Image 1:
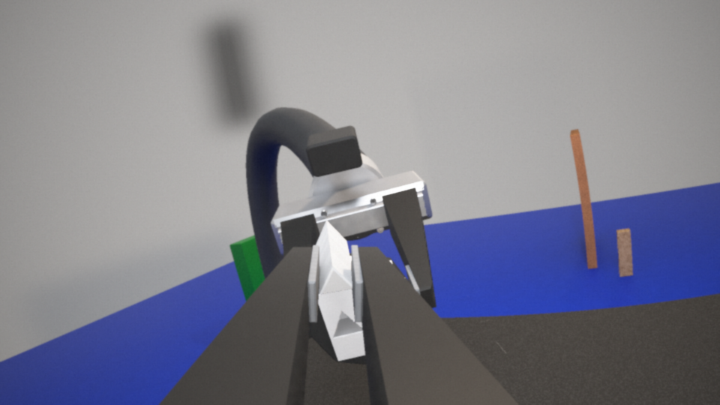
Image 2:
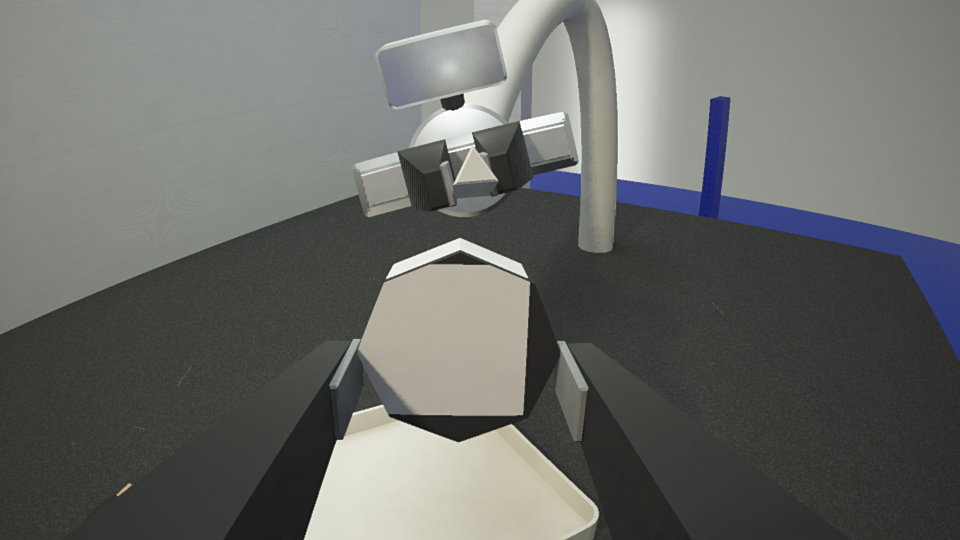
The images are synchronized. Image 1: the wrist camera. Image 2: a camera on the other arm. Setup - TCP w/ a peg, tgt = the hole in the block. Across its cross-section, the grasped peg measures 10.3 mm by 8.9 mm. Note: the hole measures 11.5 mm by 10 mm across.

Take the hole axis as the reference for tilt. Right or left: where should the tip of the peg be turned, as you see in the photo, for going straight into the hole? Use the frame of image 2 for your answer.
left
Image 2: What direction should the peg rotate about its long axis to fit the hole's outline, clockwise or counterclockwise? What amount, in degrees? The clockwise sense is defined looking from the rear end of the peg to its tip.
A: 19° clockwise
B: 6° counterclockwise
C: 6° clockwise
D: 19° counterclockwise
B
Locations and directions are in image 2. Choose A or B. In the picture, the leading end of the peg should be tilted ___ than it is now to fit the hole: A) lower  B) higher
A
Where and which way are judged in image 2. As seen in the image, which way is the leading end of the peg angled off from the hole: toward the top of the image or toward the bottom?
top
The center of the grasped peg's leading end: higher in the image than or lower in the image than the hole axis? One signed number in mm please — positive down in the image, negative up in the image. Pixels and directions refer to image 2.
-36.5
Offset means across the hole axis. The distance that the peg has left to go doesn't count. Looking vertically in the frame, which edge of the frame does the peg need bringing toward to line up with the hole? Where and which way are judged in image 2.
The bottom edge
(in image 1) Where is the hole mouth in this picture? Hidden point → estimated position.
(346, 327)
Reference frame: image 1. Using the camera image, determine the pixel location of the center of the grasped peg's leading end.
(329, 235)
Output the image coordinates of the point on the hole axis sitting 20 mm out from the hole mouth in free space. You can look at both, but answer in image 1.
(348, 360)
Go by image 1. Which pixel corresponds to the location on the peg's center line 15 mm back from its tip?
(333, 262)
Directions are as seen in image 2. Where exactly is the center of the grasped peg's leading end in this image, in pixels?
(474, 169)
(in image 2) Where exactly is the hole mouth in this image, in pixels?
(488, 327)
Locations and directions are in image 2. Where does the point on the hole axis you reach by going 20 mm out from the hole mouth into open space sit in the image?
(484, 303)
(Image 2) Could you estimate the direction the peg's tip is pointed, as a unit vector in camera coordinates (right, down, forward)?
[0.06, 0.00, -1.00]
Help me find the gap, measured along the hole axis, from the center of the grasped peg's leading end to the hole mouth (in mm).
2.0
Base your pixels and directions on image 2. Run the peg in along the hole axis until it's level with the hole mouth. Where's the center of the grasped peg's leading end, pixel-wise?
(475, 170)
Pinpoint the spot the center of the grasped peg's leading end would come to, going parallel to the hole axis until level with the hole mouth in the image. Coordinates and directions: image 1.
(329, 233)
